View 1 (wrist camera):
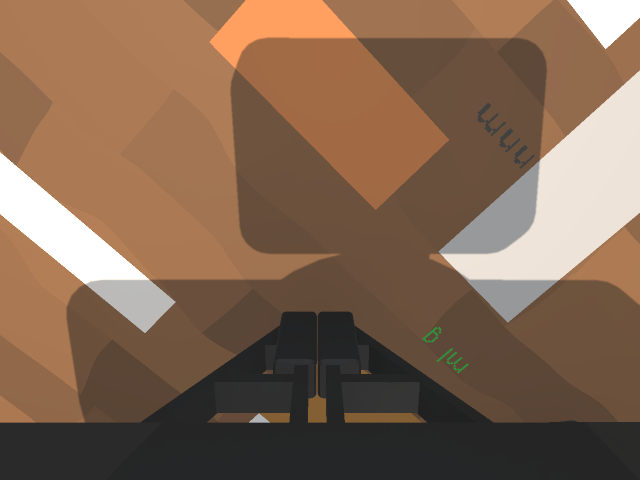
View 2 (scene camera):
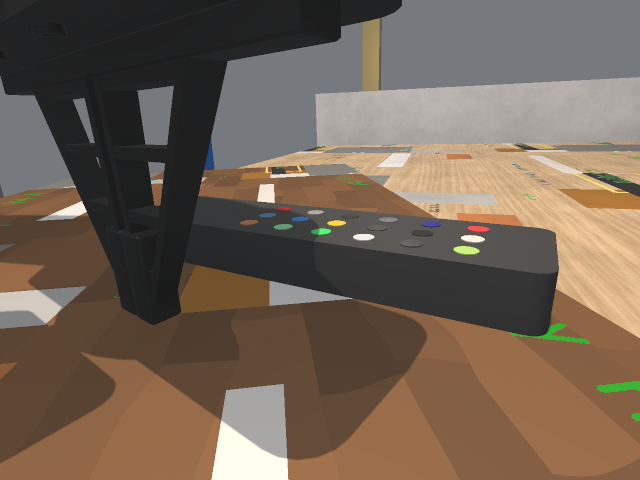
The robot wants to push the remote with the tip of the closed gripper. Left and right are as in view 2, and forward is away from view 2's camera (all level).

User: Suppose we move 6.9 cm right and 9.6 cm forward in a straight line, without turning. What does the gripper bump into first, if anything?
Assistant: The remote
